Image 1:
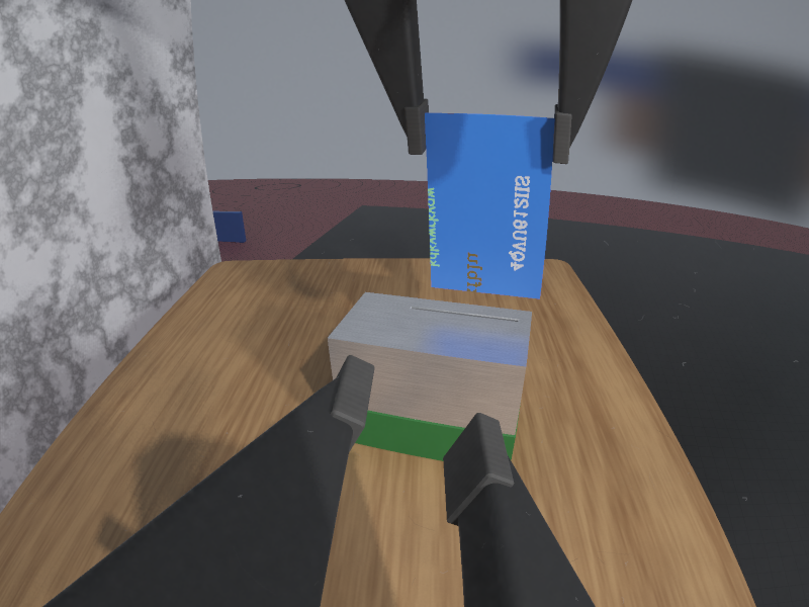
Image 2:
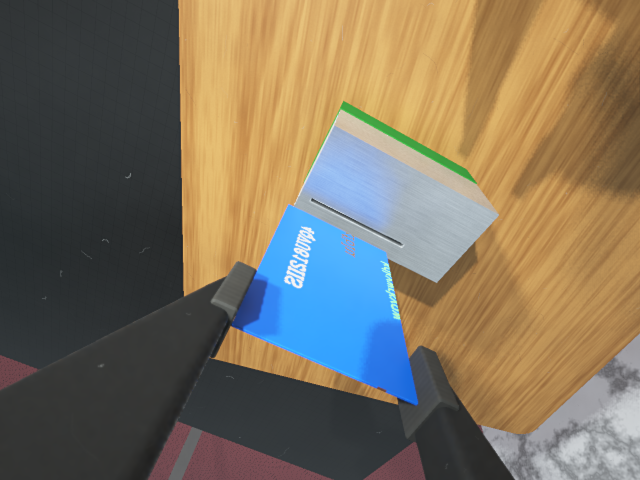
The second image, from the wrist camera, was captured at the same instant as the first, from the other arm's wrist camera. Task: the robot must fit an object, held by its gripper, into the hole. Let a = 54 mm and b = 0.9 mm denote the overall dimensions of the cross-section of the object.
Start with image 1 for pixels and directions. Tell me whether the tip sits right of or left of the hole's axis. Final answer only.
right
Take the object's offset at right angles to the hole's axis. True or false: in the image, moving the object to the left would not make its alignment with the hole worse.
True
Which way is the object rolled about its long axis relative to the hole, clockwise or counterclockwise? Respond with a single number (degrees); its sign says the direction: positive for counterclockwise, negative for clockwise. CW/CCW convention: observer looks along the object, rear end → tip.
0
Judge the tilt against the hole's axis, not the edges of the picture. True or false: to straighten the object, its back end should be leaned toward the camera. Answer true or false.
false
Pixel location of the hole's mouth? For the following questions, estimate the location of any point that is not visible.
[463, 313]
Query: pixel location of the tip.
[485, 292]
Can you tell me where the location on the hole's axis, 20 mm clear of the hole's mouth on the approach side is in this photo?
[465, 277]
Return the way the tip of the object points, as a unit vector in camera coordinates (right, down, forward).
[0.06, 0.84, 0.53]
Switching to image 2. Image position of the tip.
[338, 229]
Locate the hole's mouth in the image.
[357, 223]
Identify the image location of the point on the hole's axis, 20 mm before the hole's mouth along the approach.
[356, 243]
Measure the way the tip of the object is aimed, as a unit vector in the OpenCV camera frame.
[0.08, -0.44, 0.89]
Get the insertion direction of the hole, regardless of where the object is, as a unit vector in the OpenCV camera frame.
[0.13, -0.52, 0.85]
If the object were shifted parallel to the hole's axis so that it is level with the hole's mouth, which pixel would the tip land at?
[339, 217]
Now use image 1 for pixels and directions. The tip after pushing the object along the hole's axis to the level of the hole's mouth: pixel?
[483, 314]
